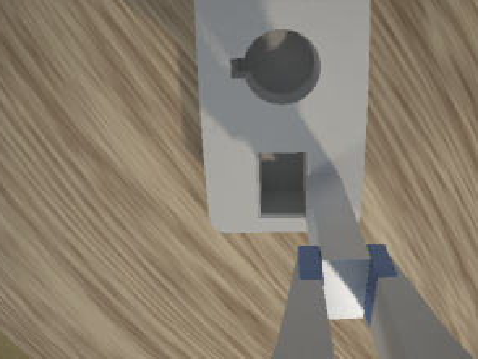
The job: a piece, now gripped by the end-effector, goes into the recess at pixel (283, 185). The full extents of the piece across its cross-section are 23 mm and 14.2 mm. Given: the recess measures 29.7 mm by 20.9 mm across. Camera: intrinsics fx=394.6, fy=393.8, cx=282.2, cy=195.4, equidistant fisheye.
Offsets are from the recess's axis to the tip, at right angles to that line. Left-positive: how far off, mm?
-16.4 mm
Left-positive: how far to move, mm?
16.4 mm
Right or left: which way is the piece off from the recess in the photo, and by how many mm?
Right, 16.4 mm
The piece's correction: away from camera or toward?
Toward the camera.
